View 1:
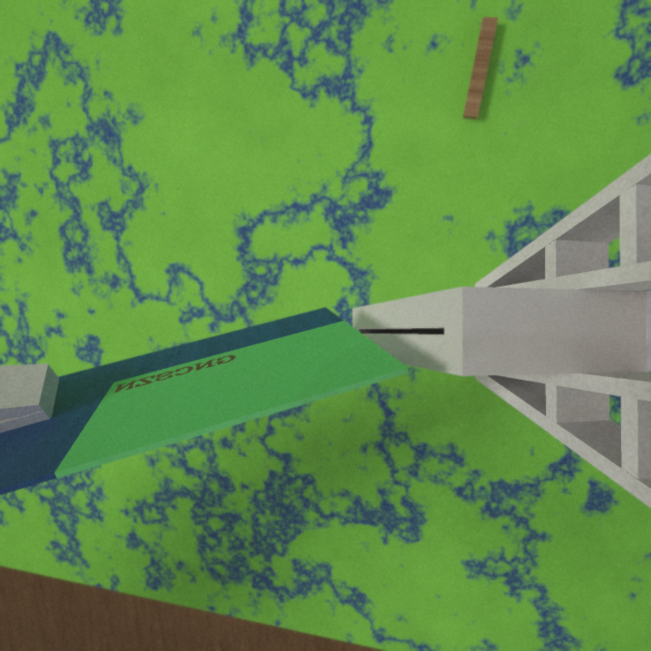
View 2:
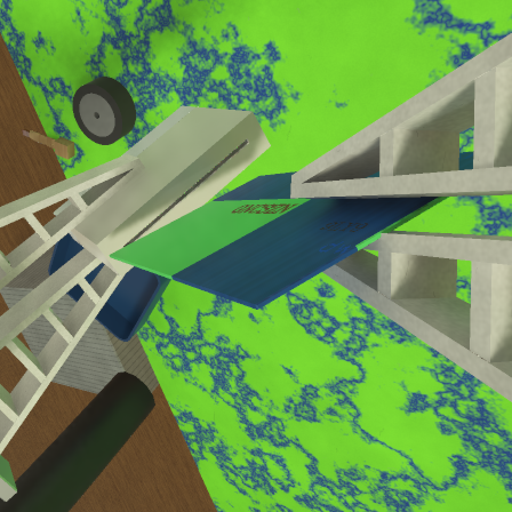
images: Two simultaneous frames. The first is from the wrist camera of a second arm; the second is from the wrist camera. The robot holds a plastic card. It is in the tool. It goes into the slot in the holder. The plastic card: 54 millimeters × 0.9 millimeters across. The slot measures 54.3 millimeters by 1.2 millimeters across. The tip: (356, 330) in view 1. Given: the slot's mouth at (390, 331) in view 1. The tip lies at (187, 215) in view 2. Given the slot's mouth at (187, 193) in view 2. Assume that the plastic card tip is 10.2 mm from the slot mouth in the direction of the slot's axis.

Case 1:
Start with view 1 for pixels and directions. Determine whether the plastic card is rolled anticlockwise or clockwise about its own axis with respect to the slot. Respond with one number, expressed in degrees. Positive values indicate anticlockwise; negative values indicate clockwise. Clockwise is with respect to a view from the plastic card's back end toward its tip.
-14
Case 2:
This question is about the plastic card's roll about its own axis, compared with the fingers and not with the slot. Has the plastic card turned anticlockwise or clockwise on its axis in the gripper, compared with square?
Anticlockwise
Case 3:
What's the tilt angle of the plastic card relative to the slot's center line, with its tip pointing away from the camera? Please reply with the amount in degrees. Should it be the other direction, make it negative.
-1
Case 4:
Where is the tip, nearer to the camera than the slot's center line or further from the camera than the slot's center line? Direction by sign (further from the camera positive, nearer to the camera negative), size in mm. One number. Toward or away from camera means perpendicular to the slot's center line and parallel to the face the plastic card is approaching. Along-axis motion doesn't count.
-7.5
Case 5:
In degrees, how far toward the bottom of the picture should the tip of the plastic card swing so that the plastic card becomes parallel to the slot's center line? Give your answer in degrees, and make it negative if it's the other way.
+15
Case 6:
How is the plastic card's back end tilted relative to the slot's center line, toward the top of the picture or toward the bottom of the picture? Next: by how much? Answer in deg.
Down, 15°
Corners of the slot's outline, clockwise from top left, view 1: (359, 329), (440, 327), (440, 334), (359, 333)
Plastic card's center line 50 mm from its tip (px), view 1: (115, 396)
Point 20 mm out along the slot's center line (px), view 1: (306, 331)
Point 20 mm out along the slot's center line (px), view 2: (223, 205)
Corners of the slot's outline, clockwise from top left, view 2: (126, 244), (244, 141), (246, 144), (128, 246)
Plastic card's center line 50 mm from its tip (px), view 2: (275, 218)
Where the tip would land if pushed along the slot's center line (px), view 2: (170, 208)
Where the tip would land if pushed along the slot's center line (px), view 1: (401, 330)
